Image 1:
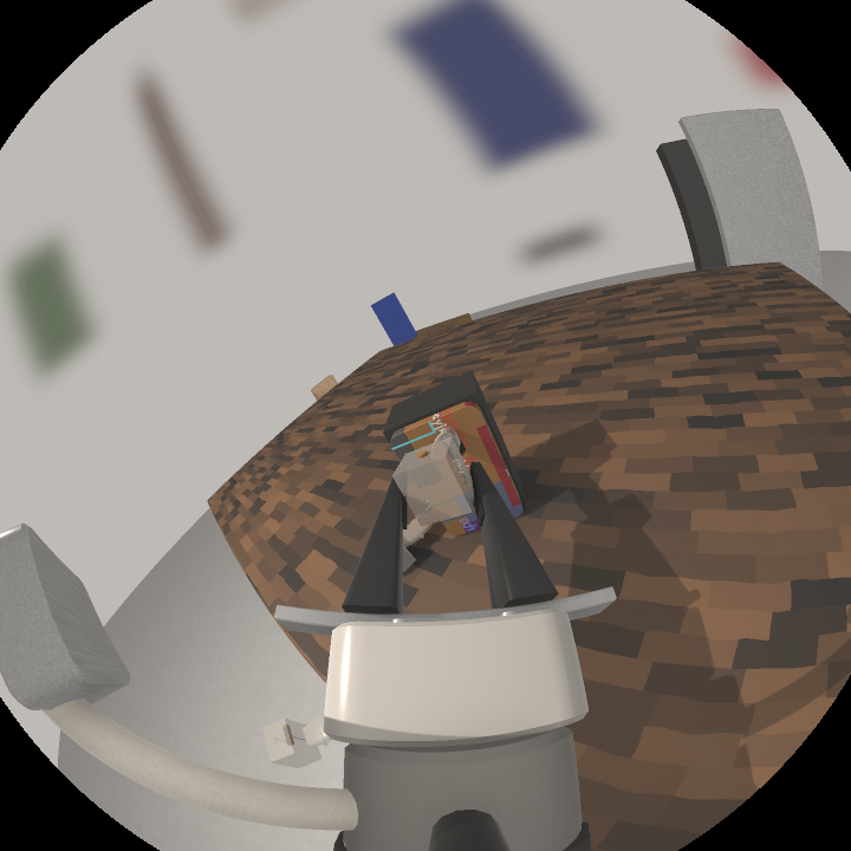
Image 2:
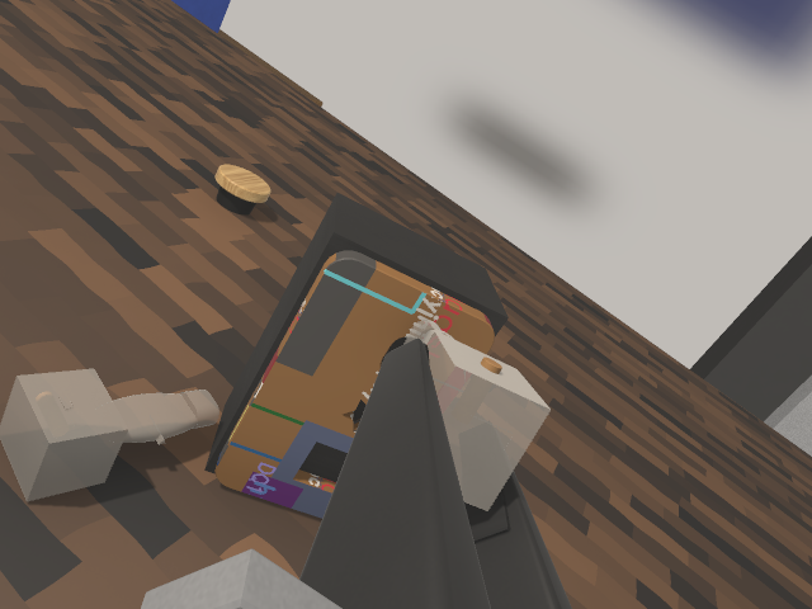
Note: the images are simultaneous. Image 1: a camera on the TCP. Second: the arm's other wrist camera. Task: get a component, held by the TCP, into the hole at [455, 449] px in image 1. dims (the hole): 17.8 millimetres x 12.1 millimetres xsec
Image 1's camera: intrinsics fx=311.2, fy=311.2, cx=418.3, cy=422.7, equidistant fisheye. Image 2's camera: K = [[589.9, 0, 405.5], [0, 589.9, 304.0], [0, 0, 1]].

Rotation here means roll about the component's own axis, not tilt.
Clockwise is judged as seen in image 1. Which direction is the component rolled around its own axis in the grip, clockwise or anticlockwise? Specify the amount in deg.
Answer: 25 deg anticlockwise
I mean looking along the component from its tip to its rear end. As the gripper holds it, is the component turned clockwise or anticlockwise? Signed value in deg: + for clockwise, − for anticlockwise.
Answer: 25
